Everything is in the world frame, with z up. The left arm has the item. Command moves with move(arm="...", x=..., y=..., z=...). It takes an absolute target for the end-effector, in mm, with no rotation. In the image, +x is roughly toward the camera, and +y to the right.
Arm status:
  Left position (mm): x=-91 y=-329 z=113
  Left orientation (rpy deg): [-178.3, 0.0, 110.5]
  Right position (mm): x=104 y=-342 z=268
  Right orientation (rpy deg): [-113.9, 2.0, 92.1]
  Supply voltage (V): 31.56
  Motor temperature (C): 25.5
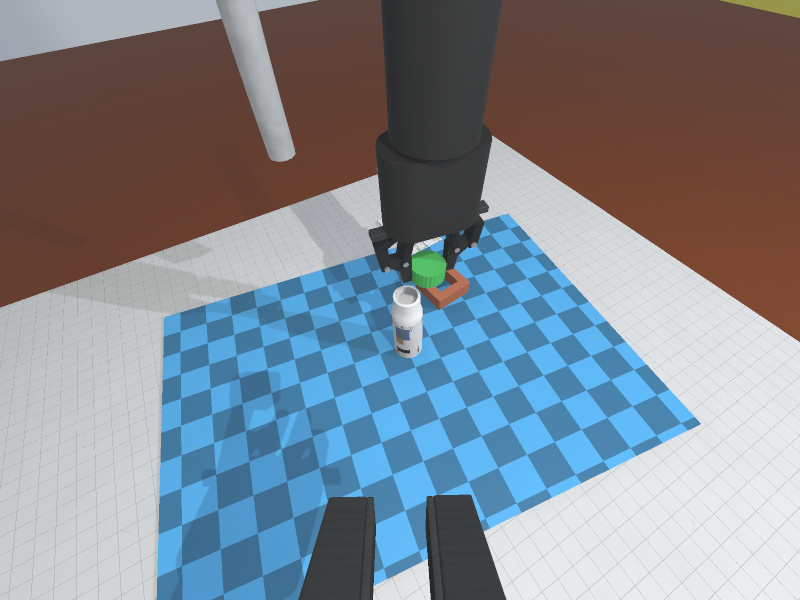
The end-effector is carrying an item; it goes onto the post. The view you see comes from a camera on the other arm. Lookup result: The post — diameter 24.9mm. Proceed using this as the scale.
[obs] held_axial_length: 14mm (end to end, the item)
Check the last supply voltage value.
31.56 V

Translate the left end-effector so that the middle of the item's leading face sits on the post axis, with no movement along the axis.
move(arm="left", x=-85, y=-347, z=113)

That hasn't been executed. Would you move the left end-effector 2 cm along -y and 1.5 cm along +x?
move(arm="left", x=-76, y=-349, z=113)
